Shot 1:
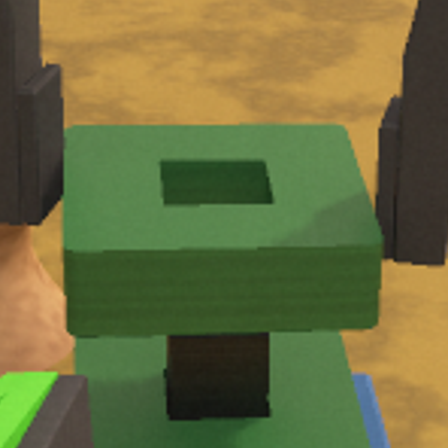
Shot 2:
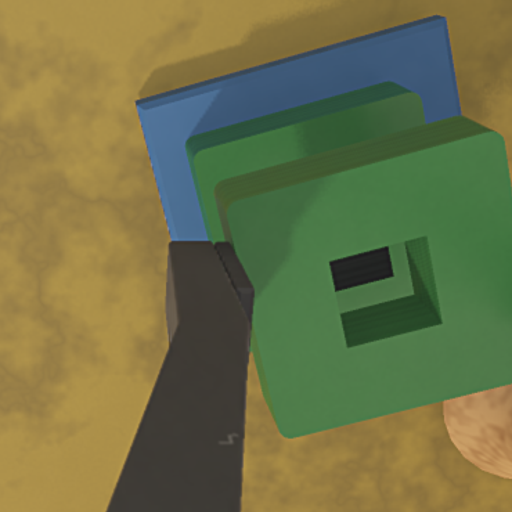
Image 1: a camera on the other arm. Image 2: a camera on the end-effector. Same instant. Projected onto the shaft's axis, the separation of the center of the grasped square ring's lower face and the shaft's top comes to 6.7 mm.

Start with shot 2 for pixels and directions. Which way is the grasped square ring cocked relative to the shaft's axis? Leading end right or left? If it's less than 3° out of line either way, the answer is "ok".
ok

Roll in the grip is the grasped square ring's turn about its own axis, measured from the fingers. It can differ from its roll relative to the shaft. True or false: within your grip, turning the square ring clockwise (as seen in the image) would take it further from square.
False

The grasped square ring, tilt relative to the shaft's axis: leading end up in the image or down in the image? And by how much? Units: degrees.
0°
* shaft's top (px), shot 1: (216, 313)
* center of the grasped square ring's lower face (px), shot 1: (215, 264)
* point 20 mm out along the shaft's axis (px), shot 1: (217, 160)
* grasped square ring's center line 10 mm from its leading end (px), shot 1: (215, 187)
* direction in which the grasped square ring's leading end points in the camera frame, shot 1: [-0.06, 0.87, 0.49]
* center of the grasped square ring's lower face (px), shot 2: (361, 265)
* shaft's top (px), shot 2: (346, 250)
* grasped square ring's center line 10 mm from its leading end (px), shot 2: (384, 291)
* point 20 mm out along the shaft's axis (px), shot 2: (391, 301)
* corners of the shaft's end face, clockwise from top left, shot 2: (298, 223), (379, 202), (394, 276), (314, 297)
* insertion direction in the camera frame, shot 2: [0.01, -0.32, 0.95]
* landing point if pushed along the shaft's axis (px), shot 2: (348, 250)
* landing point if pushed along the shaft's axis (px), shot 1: (215, 313)

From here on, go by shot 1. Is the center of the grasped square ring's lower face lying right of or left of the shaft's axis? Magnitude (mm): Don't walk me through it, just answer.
0.2 mm left
